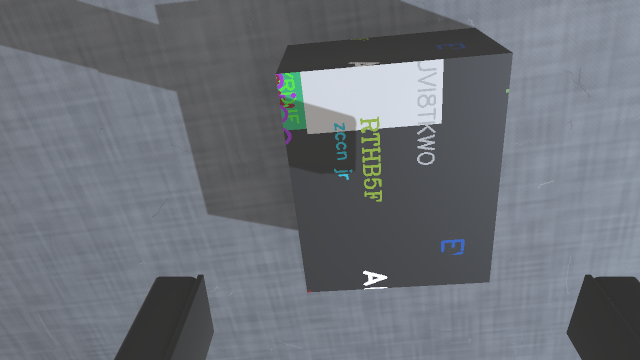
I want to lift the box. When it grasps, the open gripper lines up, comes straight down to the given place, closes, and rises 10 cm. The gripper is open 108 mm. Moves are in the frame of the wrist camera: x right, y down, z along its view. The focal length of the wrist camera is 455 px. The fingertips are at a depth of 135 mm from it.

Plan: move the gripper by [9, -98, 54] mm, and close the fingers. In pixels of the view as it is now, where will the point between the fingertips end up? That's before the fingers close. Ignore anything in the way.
[390, 34]

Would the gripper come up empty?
No
